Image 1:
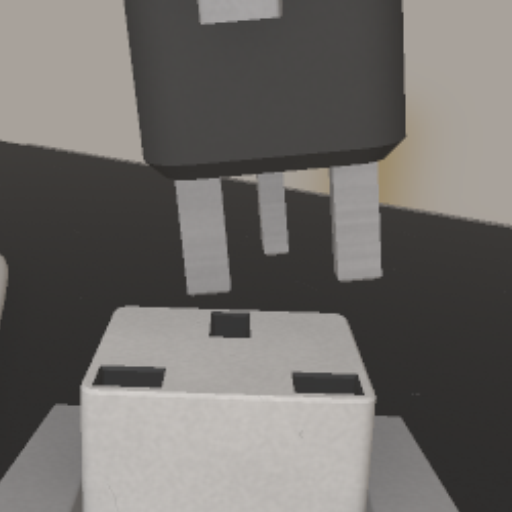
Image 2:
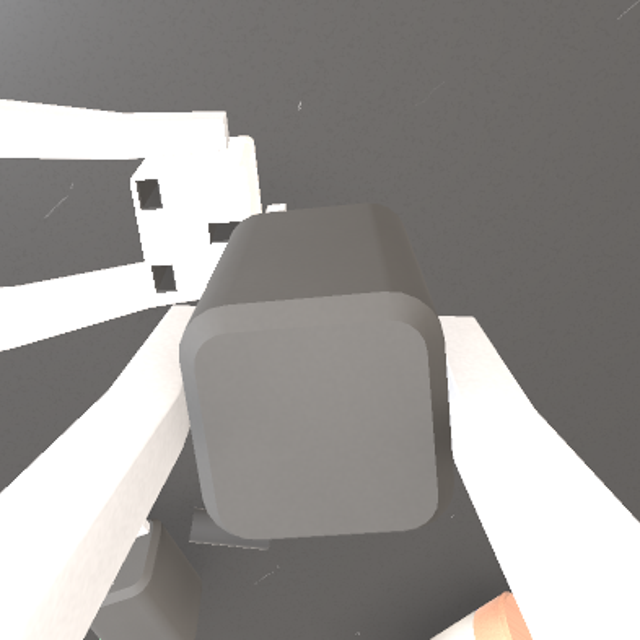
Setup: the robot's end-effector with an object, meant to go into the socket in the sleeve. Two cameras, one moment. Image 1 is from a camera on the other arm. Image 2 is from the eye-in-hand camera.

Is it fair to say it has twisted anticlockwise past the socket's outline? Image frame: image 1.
Yes

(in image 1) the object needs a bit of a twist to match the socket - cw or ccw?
cw

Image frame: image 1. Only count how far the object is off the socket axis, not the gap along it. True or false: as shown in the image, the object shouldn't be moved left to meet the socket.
False

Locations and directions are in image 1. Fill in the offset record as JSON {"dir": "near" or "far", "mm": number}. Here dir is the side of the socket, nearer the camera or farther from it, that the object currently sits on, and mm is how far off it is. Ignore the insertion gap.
{"dir": "far", "mm": 30}

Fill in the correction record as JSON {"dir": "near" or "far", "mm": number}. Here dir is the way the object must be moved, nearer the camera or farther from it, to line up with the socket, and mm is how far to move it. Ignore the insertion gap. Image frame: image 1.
{"dir": "near", "mm": 30}

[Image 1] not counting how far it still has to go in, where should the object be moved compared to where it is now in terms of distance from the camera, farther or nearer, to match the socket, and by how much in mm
nearer, 30 mm

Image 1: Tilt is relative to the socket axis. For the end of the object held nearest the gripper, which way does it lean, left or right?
left

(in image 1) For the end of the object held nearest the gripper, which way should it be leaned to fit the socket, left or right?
right

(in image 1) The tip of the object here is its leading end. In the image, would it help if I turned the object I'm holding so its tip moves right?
No

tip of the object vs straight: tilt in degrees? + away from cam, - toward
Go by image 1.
+3°

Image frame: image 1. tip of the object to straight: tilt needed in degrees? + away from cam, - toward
-3°
